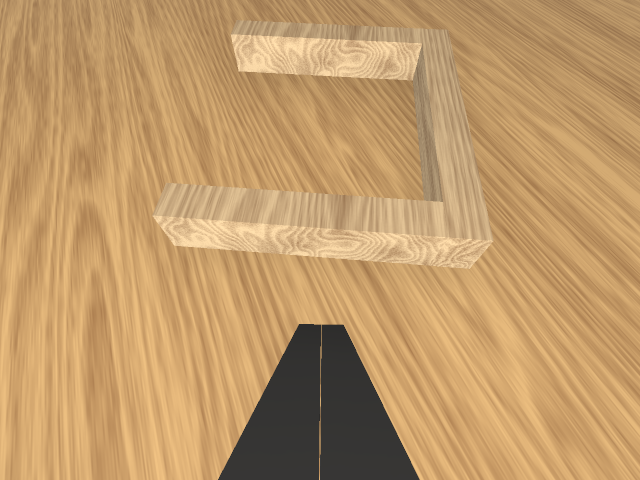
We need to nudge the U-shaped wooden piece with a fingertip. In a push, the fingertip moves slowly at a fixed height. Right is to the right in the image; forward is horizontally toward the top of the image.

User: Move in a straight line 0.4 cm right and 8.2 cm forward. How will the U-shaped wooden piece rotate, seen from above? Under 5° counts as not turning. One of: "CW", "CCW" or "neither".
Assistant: CW

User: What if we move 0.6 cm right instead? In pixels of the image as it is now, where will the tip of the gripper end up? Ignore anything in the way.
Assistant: (340, 337)
